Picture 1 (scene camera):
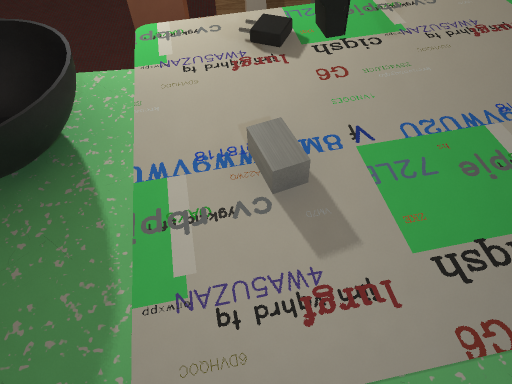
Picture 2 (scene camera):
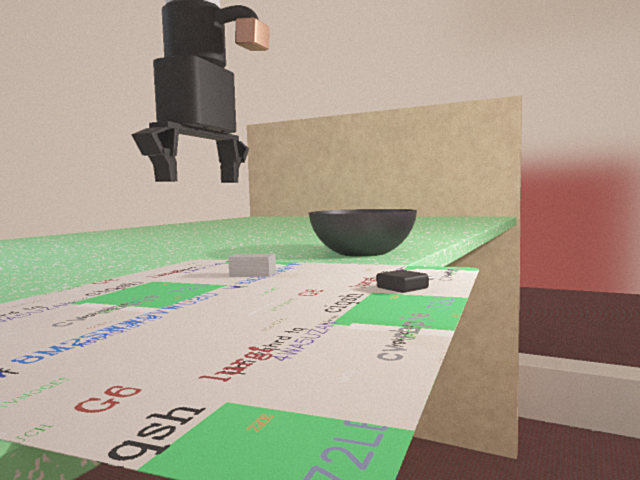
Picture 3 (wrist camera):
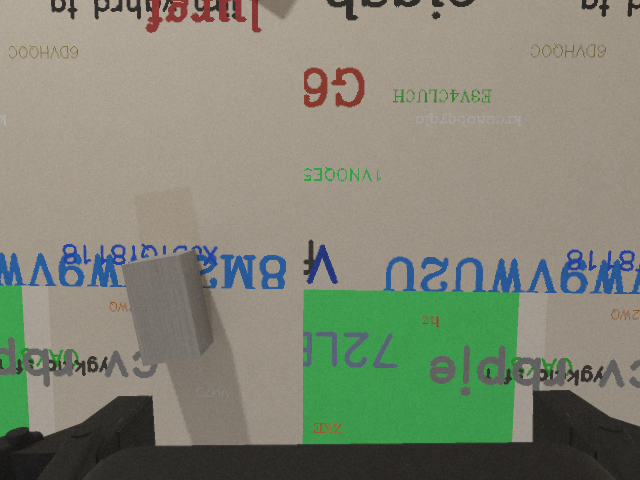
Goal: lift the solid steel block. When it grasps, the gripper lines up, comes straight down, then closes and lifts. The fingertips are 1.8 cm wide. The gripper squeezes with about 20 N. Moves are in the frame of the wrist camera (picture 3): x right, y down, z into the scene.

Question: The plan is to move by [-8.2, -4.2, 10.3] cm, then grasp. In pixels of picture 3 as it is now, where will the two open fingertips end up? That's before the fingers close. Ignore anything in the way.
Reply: [66, 261] and [274, 256]

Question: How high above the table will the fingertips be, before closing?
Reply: 0.7 cm

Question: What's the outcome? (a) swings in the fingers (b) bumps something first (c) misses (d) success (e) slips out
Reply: d

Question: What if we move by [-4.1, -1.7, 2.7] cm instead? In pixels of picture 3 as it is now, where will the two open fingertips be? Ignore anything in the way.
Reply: [62, 344] and [373, 338]
